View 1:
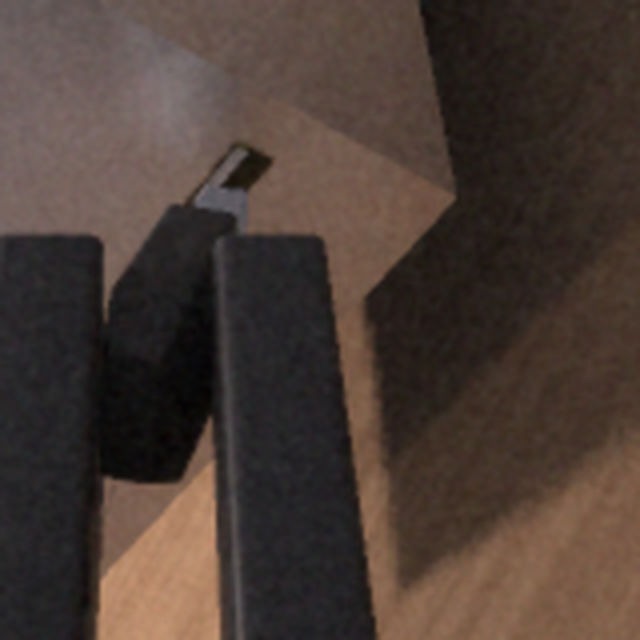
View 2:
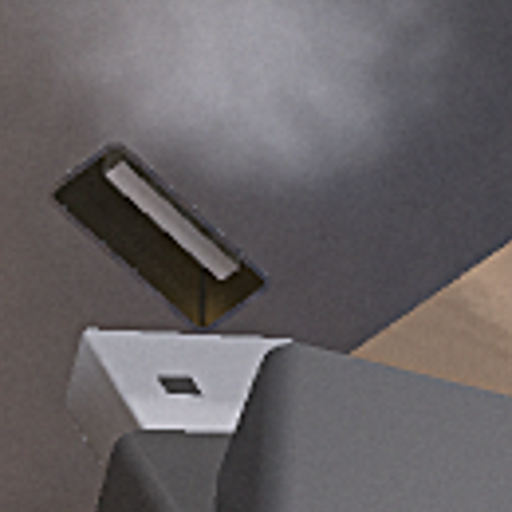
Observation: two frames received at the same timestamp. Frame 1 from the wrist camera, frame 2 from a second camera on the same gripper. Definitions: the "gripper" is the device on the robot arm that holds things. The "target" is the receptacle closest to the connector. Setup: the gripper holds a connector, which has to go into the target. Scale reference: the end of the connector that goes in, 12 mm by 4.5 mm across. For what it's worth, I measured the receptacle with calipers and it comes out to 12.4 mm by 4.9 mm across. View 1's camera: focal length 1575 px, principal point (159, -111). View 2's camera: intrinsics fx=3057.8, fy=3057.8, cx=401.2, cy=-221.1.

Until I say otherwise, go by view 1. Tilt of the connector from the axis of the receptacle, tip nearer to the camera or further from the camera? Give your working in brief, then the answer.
Tip at (224, 243)
30 mm back along its center line: (151, 377)
If it were straight, that would be at (224, 475)
The difference has a component of 78.1 px nearer to the camera
At about 8.4 px/mm, that's 78.1 / 8.4 = 9.3 mm
Its rear end leans asin(9.3 / 30) = 18° that way, so its tip points further from the camera
=> further
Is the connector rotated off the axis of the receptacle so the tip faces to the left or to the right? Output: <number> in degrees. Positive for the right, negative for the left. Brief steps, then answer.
Tip at (224, 243)
30 mm back along its center line: (151, 377)
If it were straight, that would be at (224, 475)
The difference has a component of 73.0 px to the left
At about 11.67 px/mm, that's 73.0 / 11.67 = 6.3 mm
Its rear end leans asin(6.3 / 30) = 12° that way, so its tip points to the right
=> 12
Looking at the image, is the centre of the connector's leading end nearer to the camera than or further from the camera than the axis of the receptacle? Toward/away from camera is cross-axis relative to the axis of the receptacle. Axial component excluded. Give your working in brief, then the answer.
View 1: tip at (224, 243), receptacle at (224, 187)
View 2: tip at (179, 370), receptacle at (159, 239)
Let g be the gap along the axis, d the offset away from view 1's camera, and s the offset to the right in view 1
s ≈ 0.0 mm
In view 1 it looks 5.6 mm out along the axis: 0.63 g + 0.78 d = 5.6
In view 2 it looks 1.4 mm across the axis (right is positive): -0.98 d - 0.21 s = 1.4
Solving: g = 10.7 mm, d = -1.4 mm
=> nearer
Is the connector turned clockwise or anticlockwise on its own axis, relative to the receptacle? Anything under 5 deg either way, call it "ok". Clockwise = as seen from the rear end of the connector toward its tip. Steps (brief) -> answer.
Across its tip, its midline runs from (203, 240) to (246, 246)
Matched to the receptacle, that would run from (207, 229) to (242, 256)
So it's rolled about 32° anticlockwise
=> anticlockwise
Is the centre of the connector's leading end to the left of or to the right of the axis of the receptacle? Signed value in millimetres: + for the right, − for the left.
0.0
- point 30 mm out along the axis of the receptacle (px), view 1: (224, 394)
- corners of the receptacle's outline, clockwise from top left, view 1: (237, 139), (275, 159), (212, 233), (175, 214)
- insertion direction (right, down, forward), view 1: [0.04, -0.47, 0.88]
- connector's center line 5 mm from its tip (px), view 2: (211, 419)
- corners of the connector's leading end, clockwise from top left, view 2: (82, 326), (293, 337), (272, 412), (61, 404)
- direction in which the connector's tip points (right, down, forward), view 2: [-0.39, -0.33, 0.86]
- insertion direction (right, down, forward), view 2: [-0.04, -0.47, 0.88]
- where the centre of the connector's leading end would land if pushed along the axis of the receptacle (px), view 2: (184, 245)
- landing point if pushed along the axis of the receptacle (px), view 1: (224, 177)
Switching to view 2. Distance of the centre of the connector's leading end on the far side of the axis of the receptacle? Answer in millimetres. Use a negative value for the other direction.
0.3
